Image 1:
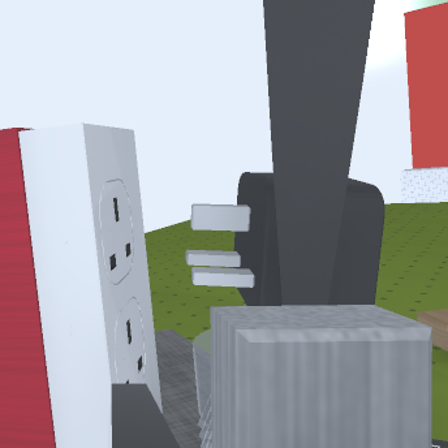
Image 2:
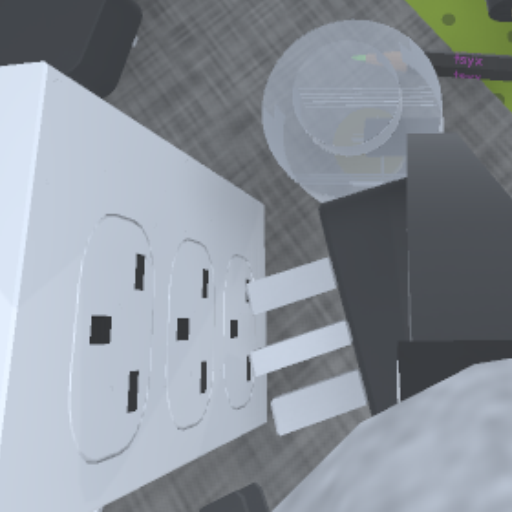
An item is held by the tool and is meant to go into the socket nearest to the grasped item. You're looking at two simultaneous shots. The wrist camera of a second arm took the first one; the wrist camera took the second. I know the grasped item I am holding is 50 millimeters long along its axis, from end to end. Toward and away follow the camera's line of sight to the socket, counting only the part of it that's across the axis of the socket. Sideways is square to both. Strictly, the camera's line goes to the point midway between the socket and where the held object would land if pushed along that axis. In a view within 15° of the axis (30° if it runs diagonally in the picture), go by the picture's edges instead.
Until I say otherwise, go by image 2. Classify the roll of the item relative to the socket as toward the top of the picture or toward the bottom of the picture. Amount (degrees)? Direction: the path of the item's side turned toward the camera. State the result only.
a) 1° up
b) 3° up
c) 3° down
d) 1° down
c
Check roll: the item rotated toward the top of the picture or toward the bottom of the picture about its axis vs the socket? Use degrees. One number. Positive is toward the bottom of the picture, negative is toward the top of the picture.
3
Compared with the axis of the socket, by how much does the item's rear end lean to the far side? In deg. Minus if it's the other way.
8
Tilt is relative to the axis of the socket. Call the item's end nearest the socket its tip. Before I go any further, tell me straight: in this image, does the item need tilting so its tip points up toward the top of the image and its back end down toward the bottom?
Yes
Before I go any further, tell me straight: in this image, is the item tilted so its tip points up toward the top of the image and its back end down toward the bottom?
No
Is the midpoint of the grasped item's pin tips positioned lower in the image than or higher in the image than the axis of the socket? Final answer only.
lower
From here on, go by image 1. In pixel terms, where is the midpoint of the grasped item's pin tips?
(190, 238)
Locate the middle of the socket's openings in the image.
(118, 229)
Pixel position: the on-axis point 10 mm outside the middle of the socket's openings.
(145, 228)
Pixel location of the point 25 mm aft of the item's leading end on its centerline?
(267, 241)
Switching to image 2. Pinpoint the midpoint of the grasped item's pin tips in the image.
(256, 360)
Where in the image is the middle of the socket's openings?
(117, 329)
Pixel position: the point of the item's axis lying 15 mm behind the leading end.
(331, 334)
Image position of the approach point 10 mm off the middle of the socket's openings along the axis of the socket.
(167, 325)
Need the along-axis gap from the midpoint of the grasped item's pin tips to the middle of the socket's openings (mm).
26.7
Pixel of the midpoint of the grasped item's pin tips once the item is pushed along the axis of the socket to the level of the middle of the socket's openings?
(121, 372)
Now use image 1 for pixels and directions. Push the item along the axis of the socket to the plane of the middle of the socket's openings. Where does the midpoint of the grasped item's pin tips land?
(113, 242)
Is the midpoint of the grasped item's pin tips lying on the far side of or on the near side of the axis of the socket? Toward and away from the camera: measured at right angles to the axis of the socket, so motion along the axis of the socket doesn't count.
near side
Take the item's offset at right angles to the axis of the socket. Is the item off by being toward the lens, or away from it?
Toward the lens, 6.9 mm.
